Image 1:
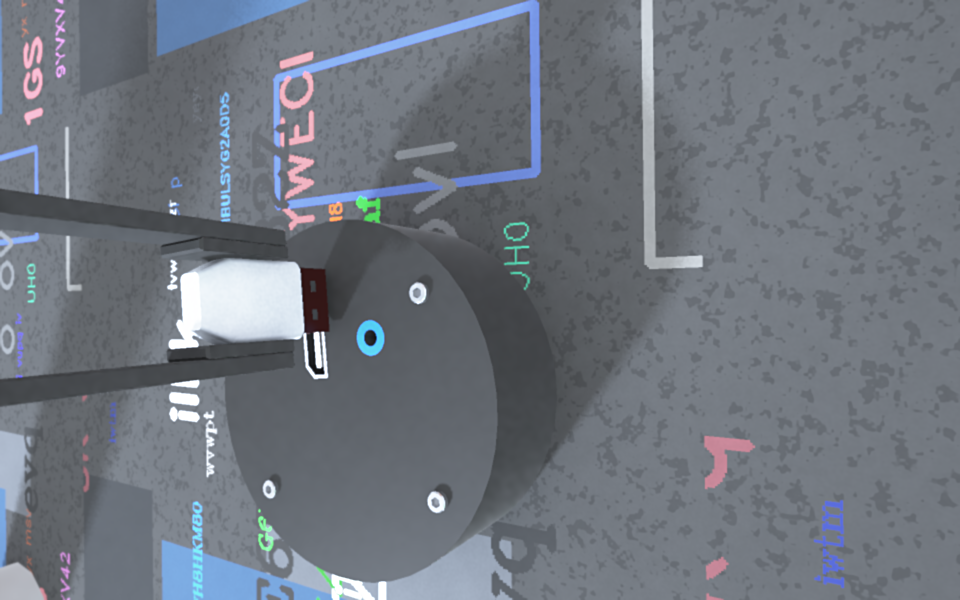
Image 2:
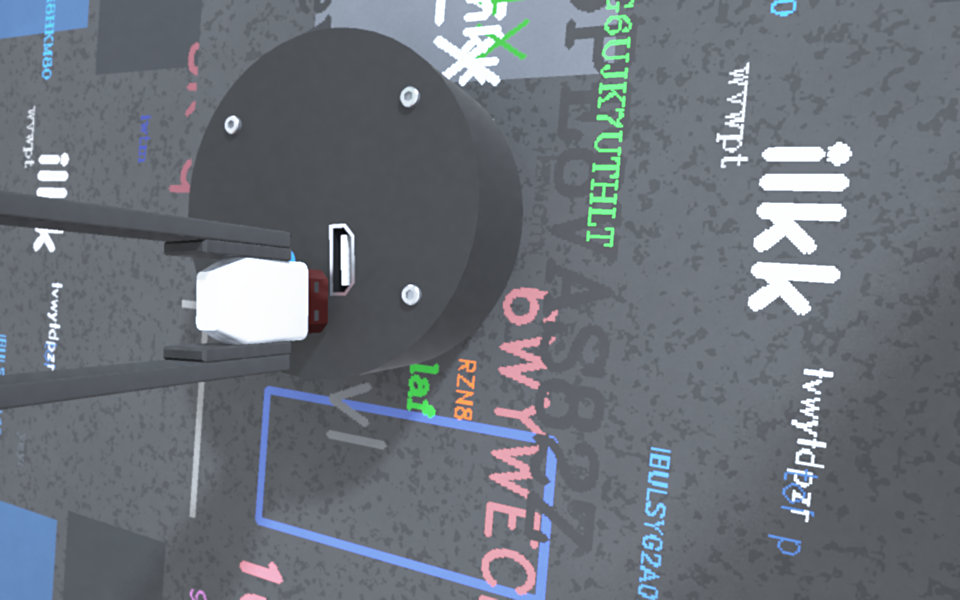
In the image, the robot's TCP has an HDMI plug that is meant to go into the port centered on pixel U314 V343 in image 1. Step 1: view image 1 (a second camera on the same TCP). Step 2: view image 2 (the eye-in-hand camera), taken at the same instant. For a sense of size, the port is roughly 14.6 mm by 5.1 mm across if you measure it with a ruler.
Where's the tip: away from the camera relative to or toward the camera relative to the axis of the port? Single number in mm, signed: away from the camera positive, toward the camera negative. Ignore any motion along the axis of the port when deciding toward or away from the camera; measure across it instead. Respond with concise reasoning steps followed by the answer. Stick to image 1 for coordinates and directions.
Image 1: tip at (321, 301), port at (314, 343)
Image 2: tip at (320, 301), port at (342, 259)
Let g be the gap along the axis, d the offset away from image 1's camera, and s the offset downward in image 1
s ≈ -9.5 mm
In image 1 it looks -2.1 mm out along the axis: 0.72 g + 0.69 d + 0.03 s = -2.1
In image 2 it looks 3.8 mm out along the axis: 0.58 g - 0.81 d + 0.06 s = 3.8
Solving: g = 1.6 mm, d = -4.3 mm
=> -4.3
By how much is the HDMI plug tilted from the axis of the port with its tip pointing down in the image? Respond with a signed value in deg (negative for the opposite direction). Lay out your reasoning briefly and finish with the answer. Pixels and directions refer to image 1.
Tip at (321, 301)
30 mm back along its center line: (199, 301)
If it were straight, that would be at (199, 301)
The difference has a component of 0.0 px down in the image
At about 5.51 px/mm, that's 0.0 / 5.51 = 0.0 mm
Its tail end leans asin(0.0 / 30) = 0° that way
=> 0
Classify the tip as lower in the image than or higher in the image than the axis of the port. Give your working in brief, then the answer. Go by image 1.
Tip at (321, 301), port at (314, 343)
Gap along the axis ≈ 1.6 mm
Pushed straight in, it lands at (326, 301)
Its miss has a component of 41.6 px up in the image
Scale that way ≈ 4.38 px/mm
Offset = 41.6 / 4.38 = 9.5 mm
=> higher
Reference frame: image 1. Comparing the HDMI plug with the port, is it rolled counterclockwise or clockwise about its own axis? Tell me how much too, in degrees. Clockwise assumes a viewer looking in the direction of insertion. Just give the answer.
clockwise, 1°
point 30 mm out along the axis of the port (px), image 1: (195, 353)
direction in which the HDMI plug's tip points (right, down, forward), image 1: [0.51, 0.00, 0.86]
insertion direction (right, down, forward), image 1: [0.51, 0.00, 0.86]
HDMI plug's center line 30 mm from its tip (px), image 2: (214, 300)
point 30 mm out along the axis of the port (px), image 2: (242, 248)
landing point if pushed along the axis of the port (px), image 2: (324, 301)
